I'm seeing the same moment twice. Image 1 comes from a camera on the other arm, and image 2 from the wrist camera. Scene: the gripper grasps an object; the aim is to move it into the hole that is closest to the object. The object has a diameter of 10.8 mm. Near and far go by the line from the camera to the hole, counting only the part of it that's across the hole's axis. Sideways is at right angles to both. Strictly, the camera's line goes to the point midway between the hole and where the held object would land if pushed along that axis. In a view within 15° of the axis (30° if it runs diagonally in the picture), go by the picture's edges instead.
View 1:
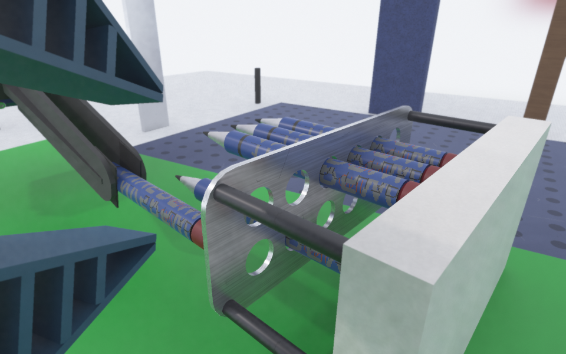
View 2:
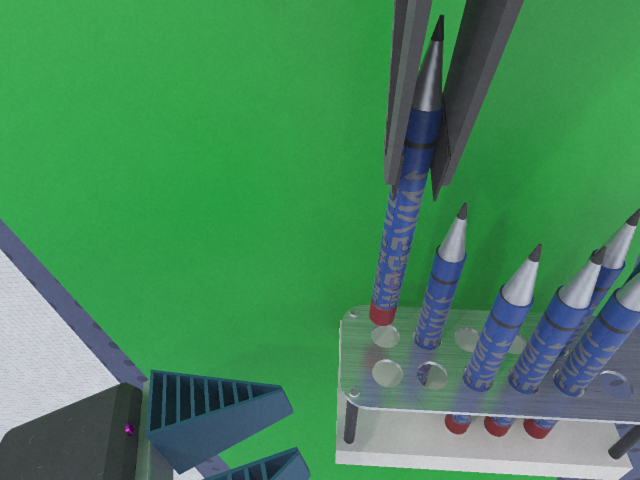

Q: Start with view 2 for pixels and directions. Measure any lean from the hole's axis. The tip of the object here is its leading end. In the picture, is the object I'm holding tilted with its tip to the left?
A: Yes
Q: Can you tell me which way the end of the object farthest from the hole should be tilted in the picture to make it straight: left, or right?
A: Left
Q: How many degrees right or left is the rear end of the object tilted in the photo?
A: 2° right.
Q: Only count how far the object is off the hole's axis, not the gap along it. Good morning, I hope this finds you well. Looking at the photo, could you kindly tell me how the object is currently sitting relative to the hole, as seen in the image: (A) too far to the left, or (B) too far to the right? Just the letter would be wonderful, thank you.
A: A
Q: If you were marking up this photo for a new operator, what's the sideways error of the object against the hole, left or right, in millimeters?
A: Left, 3 mm
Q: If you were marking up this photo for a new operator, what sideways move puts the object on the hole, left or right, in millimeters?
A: Right, 3 mm
